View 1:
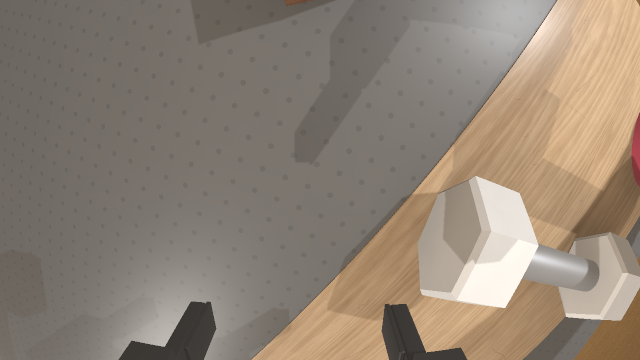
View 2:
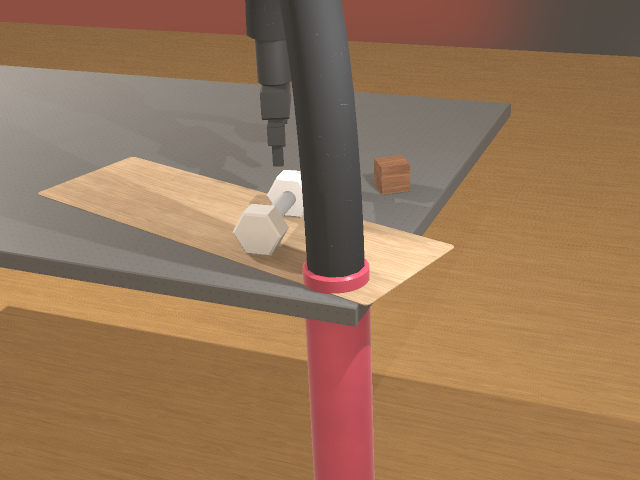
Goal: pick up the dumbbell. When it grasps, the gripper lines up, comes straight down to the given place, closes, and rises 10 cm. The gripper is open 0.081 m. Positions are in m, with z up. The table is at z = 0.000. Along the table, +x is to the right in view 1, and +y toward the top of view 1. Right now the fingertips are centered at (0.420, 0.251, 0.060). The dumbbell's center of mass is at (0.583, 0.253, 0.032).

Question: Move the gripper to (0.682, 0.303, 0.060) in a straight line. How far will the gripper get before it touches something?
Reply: About 0.024 m
